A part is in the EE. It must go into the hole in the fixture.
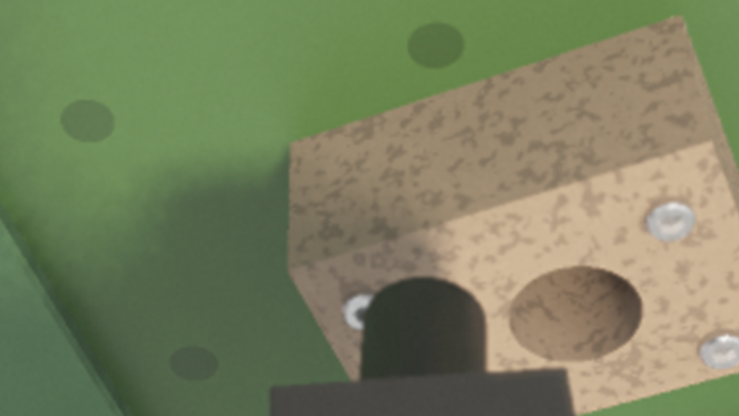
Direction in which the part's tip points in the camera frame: [0.09, -0.60, 0.79]
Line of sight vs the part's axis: 40°
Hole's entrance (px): [575, 315]
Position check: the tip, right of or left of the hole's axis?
Left
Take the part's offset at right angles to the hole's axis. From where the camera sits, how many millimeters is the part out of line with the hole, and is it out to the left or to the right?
13.2 mm, to the left
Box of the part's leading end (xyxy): [364, 275, 484, 366]
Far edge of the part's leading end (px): [430, 366]
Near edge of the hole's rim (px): [572, 266]
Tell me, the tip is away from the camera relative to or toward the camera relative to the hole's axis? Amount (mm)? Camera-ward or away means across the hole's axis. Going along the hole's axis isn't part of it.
Toward, 12.8 mm
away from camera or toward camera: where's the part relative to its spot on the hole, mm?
toward camera, 12.8 mm
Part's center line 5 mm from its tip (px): [423, 361]
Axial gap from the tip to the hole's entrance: 12.2 mm
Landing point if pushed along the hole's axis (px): [419, 226]
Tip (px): [424, 321]
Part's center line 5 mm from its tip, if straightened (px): [426, 364]
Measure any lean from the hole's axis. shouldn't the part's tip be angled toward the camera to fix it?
yes
